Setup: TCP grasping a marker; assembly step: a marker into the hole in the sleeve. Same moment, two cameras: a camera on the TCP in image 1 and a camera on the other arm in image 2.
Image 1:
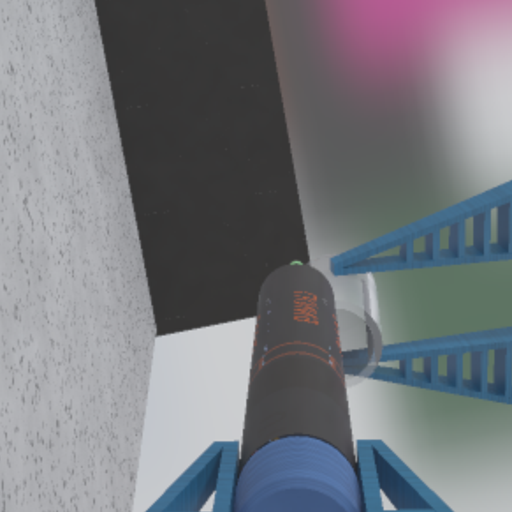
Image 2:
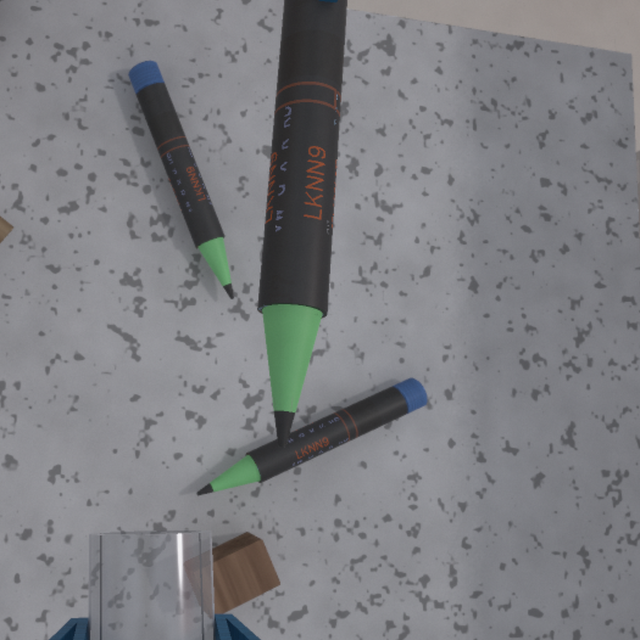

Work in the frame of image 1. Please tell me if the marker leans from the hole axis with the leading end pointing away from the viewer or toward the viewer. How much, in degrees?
8 deg away
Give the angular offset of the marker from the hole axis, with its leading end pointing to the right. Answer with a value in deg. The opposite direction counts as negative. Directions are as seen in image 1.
-2
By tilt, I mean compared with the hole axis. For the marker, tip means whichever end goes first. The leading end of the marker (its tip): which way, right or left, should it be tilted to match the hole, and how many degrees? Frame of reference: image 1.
Right, 2°
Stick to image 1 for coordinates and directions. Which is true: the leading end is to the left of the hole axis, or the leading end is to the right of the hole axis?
left
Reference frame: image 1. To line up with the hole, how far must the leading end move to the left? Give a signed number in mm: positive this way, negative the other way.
-11.5
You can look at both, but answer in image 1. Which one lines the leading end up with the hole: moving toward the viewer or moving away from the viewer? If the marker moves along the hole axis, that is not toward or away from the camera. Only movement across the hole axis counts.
away
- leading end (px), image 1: [296, 263]
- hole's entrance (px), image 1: [335, 345]
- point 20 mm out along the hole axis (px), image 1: [335, 379]
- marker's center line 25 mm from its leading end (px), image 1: [296, 289]
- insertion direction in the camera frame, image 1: [0.02, -0.15, 0.99]
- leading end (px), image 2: [281, 447]
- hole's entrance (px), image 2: [150, 532]
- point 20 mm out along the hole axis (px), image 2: [148, 442]
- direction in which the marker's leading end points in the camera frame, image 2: [-0.11, 0.97, -0.22]
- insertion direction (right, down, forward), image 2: [0.02, 0.97, -0.26]
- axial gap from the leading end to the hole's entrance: 19.2 mm
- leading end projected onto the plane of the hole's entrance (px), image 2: [287, 527]
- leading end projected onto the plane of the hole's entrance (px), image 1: [298, 237]
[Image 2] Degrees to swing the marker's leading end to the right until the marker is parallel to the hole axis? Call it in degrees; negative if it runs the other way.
+8
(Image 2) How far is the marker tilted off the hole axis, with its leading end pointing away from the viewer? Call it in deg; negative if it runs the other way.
+1
